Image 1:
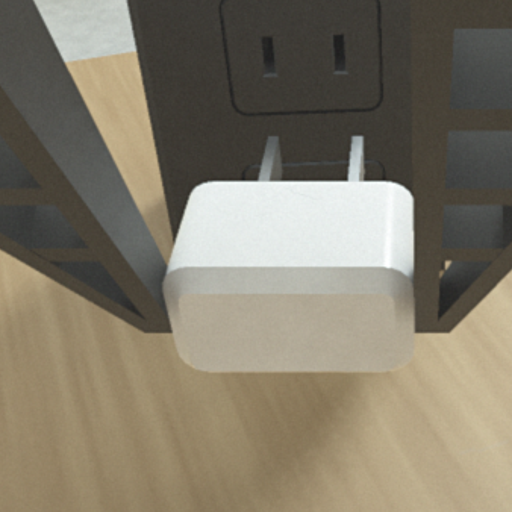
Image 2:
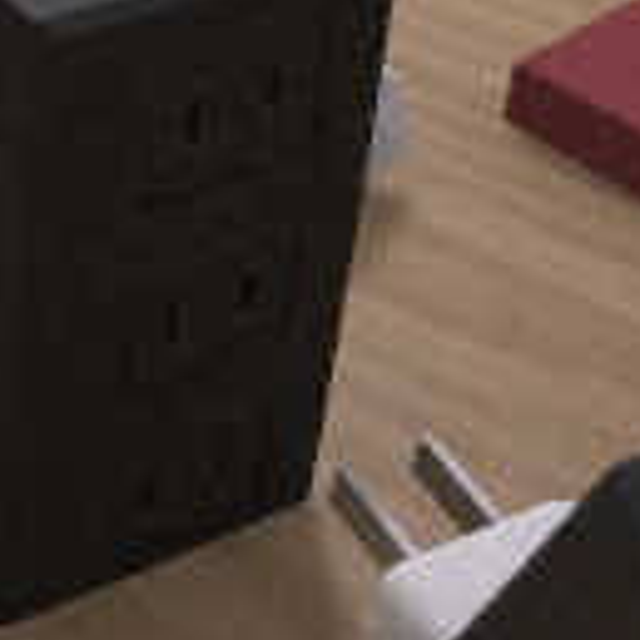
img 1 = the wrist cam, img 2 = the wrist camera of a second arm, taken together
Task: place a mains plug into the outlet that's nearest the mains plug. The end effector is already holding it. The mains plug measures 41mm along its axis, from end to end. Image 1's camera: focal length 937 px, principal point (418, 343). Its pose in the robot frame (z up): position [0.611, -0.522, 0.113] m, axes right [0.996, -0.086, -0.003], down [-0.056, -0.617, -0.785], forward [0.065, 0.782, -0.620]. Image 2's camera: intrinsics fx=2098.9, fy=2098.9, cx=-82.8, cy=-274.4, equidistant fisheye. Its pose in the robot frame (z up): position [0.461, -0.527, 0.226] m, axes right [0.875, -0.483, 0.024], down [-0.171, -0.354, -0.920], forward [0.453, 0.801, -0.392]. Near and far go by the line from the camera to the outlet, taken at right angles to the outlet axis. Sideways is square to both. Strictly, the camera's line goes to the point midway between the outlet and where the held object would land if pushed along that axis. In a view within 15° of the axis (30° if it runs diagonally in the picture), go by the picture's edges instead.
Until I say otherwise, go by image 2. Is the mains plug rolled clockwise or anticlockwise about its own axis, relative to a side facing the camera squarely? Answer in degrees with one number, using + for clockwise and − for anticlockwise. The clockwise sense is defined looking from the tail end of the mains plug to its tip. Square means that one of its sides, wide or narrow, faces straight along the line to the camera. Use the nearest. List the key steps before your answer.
Across its tip, its midline runs from (330, 482) to (423, 448)
Square to the camera, that would run from (333, 500) to (422, 428)
So it's rolled about 35° clockwise
So: 35
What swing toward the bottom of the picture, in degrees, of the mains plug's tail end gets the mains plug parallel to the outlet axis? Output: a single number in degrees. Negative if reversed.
-7
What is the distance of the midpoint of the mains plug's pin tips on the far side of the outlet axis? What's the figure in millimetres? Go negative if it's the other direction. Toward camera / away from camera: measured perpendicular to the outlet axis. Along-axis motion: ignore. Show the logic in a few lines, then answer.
Image 2: tip at (377, 464), outlet at (211, 310)
Image 1: tip at (317, 153), outlet at (304, 55)
Let g be the gap along the axis, d the offset away from image 2's camera, and s the offset downward in image 2
s ≈ 0.0 mm
In image 2 it looks 28.9 mm out along the axis: 0.8 g + 0.6 d = 28.9
In image 1 it looks 2.3 mm across the axis (right is positive): 0.71 d - 0.71 s = 2.3
Solving: g = 33.7 mm, d = 3.2 mm
So: 3.2
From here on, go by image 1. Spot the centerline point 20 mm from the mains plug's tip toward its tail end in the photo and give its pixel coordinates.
(305, 230)
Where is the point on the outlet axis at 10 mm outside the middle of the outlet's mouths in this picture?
(303, 77)
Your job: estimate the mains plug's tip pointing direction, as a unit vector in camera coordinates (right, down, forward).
[0.00, -0.68, 0.73]
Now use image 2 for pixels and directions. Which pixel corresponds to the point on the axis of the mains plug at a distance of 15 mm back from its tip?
(444, 545)
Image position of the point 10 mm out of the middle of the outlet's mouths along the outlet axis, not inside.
(255, 351)
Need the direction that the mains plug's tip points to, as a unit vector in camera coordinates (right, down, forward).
[-0.40, -0.44, 0.80]
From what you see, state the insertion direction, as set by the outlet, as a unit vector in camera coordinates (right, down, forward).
[-0.48, -0.35, 0.80]
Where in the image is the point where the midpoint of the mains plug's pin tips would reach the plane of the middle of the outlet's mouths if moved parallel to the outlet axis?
(222, 320)
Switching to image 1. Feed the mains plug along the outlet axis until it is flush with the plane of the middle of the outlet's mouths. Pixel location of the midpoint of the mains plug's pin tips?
(316, 68)
